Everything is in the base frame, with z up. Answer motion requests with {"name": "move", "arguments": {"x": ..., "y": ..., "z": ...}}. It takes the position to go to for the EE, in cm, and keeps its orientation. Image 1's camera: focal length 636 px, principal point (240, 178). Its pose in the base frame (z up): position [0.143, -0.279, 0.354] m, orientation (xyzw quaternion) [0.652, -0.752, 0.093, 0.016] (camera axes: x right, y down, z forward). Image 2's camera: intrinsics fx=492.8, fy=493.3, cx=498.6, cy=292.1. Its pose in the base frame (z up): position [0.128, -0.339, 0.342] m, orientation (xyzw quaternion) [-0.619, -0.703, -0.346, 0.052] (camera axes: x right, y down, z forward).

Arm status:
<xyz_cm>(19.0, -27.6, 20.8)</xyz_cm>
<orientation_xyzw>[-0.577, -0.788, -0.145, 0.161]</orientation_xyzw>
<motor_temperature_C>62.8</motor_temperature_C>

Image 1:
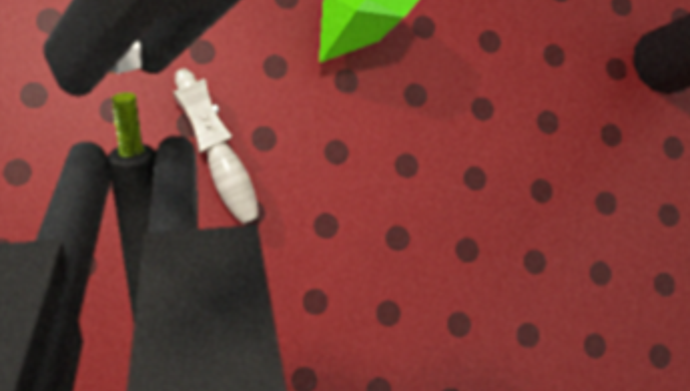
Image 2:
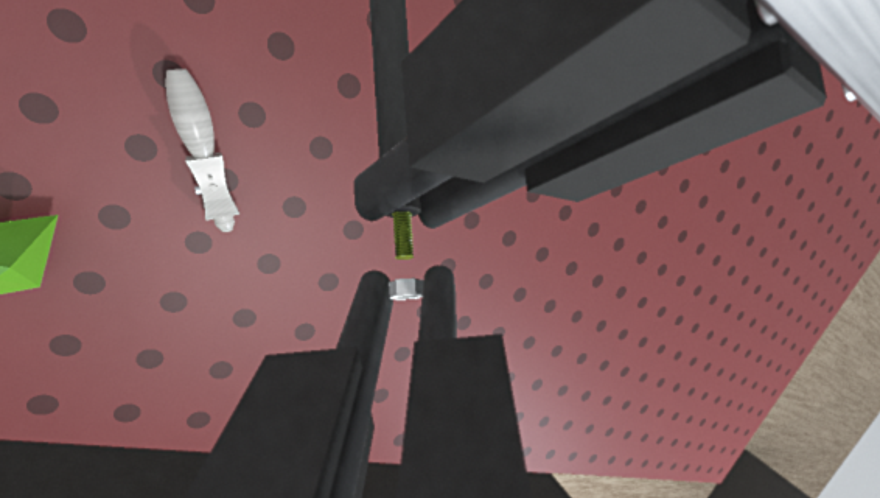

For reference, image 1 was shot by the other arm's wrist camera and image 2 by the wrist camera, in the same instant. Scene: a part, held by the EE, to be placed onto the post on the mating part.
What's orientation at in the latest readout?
[-0.577, -0.788, -0.145, 0.161]
